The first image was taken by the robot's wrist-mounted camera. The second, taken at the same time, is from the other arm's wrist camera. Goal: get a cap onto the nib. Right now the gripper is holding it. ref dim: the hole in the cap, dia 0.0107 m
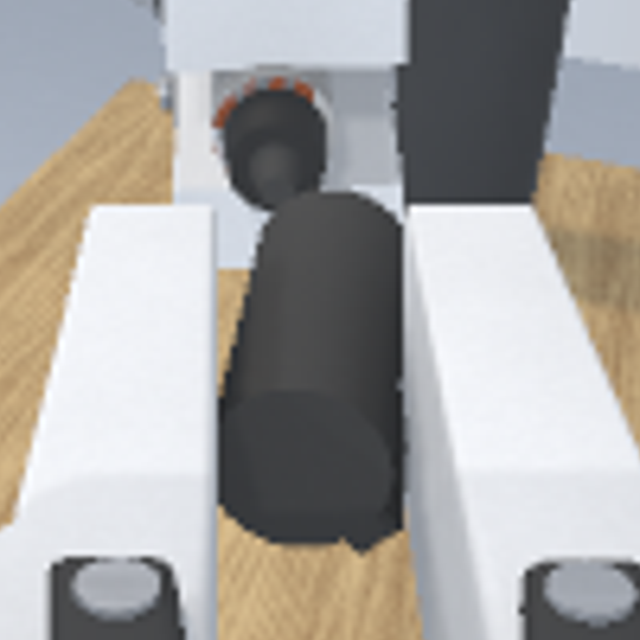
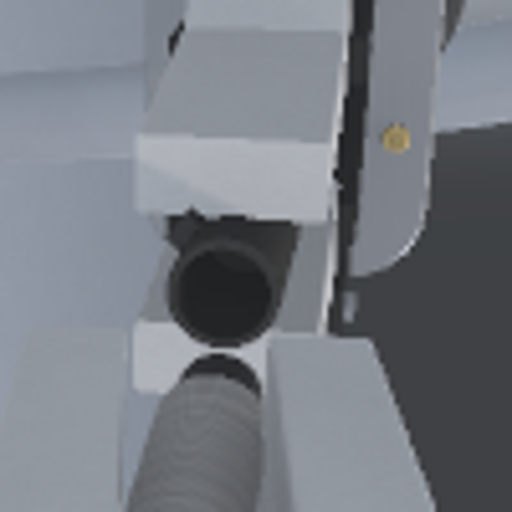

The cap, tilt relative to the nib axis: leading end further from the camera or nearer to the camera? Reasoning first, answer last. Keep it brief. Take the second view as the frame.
Leading end at [223, 295]
30 mm back along its center line: [248, 228]
If it were straight, that would be at [248, 201]
The difference has a component of 26.3 px further from the camera
At about 7.17 px/mm, that's 26.3 / 7.17 = 3.7 mm
Its tail end leans asin(3.7 / 30) = 7° that way, so its leading end points nearer to the camera
Final answer: nearer
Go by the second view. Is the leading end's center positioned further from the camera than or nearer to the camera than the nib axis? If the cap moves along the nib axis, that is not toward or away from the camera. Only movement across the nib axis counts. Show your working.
The second view: leading end at [223, 295], nib at [225, 370]
The first view: leading end at [334, 256], nib at [277, 191]
Let g be the gap along the axis, d the offset away from the second view's camera, and s the offset to the right in the second view
s ≈ -2.3 mm
In the second view it looks 8.2 mm out along the axis: 0.46 g - 0.89 d - 0.01 s = 8.2
In the first view it looks 4.4 mm across the axis (right is positive): -0.99 d - 0.14 s = 4.4
Solving: g = 9.8 mm, d = -4.1 mm
Final answer: nearer
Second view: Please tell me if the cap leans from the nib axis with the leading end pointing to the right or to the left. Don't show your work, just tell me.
left
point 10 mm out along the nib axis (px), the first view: [280, 242]
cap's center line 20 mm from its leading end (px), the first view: [313, 375]
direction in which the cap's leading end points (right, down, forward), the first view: [0.19, -0.42, 0.89]
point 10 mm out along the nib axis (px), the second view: [234, 331]
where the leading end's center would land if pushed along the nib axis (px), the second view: [213, 332]
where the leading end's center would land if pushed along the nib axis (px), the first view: [328, 205]
